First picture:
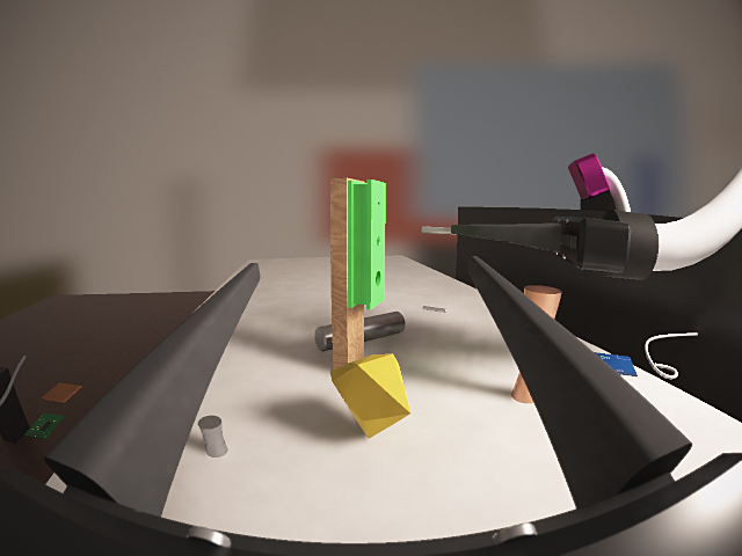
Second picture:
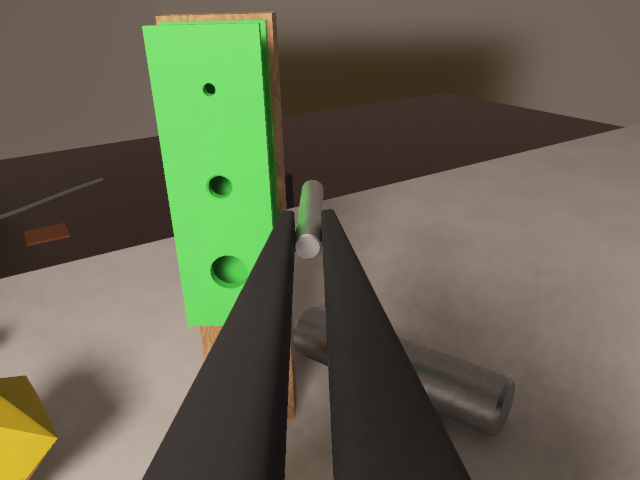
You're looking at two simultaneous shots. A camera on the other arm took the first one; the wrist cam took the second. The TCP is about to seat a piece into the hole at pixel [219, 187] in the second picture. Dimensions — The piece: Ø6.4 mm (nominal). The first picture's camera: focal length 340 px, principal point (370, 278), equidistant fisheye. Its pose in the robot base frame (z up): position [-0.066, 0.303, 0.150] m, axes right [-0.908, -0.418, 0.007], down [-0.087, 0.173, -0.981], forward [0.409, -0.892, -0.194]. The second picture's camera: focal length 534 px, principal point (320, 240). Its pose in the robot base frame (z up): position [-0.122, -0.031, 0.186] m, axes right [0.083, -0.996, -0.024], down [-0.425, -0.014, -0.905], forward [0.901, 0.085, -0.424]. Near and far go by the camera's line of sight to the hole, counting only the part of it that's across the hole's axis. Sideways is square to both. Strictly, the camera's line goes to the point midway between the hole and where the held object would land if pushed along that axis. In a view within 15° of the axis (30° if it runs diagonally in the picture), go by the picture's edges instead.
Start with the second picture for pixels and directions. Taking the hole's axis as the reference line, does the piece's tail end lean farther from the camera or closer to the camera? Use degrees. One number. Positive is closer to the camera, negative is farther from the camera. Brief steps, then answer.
Tip at (312, 189)
30 mm back along its center line: (308, 231)
If it were straight, that would be at (308, 231)
The difference has a component of 0.0 px closer to the camera
At about 3.77 px/mm, that's 0.0 / 3.77 = 0.0 mm
Its tail end leans asin(0.0 / 30) = 0° that way
Final answer: 0
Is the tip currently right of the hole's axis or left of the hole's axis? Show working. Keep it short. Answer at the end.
Tip at (312, 189), hole at (219, 187)
Gap along the axis ≈ 32.2 mm
Pushed straight in, it lands at (315, 158)
Its miss has a component of 80.7 px right
Scale that way ≈ 2.85 px/mm
Offset = 80.7 / 2.85 = 28.3 mm
Final answer: Right
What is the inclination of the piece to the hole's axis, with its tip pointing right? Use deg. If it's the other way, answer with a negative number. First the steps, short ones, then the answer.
Tip at (312, 189)
30 mm back along its center line: (308, 231)
If it were straight, that would be at (308, 231)
The difference has a component of 0.0 px right
At about 4.09 px/mm, that's 0.0 / 4.09 = 0.0 mm
Its tail end leans asin(0.0 / 30) = 0° that way
Final answer: 0
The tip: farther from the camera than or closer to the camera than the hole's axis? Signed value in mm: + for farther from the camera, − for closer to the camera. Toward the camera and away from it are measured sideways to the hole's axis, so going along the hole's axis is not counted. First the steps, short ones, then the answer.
The second picture: tip at (312, 189), hole at (219, 187)
The first picture: tip at (422, 229), hole at (378, 241)
Let g be the gap along the axis, d the offset away from the second picture's camera, and s the offset to the right in the second picture
s ≈ 28.3 mm
In the second picture it looks -12.8 mm out along the axis: 0.39 g + 0.91 d - 0.17 s = -12.8
In the first picture it looks 41.6 mm out along the axis: 0.94 g - 0.1 d + 0.32 s = 41.6
Solving: g = 32.2 mm, d = -22.6 mm
Final answer: -22.6
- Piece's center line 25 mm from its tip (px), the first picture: (447, 230)
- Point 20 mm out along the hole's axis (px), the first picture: (399, 242)
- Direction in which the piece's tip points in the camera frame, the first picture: [-0.93, -0.08, 0.35]
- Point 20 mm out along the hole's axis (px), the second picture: (208, 208)
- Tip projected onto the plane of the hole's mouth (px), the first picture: (390, 228)
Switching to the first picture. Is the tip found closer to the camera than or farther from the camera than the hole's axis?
Farther
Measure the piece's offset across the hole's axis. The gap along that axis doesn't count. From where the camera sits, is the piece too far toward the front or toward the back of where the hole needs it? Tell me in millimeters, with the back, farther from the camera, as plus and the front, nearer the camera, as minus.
+33.8 mm
